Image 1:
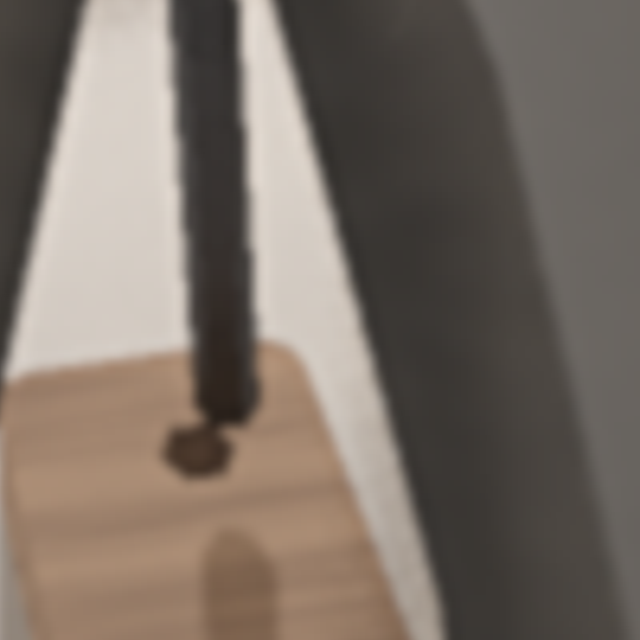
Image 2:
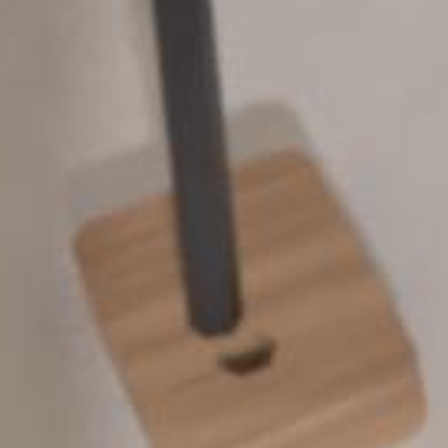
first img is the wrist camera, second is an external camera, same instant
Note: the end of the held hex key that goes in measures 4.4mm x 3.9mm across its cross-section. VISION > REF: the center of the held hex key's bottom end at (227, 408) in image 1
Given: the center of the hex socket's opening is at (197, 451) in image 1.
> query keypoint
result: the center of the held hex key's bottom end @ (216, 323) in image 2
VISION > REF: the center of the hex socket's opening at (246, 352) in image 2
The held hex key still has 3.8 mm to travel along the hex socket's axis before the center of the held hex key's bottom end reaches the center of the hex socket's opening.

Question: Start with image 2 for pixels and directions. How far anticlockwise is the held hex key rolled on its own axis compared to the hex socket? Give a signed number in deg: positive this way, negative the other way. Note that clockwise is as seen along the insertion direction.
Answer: -13
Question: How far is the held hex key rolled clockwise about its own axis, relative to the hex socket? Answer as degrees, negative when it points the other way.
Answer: 13
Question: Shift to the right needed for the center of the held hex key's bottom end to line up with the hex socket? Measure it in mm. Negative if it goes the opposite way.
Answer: 1.7
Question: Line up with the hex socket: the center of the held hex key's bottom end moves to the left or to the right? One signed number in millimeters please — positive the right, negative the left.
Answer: 1.7
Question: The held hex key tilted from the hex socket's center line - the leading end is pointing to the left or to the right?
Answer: Left
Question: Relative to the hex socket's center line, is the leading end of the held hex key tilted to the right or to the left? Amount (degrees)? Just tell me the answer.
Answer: 5 deg left
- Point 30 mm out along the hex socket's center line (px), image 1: (216, 77)
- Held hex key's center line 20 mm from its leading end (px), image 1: (213, 168)
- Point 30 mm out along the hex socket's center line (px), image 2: (183, 76)
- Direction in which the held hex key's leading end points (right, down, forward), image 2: [-0.02, 0.84, 0.55]
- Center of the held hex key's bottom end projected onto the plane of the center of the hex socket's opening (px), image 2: (224, 356)
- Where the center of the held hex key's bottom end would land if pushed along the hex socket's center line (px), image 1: (224, 453)
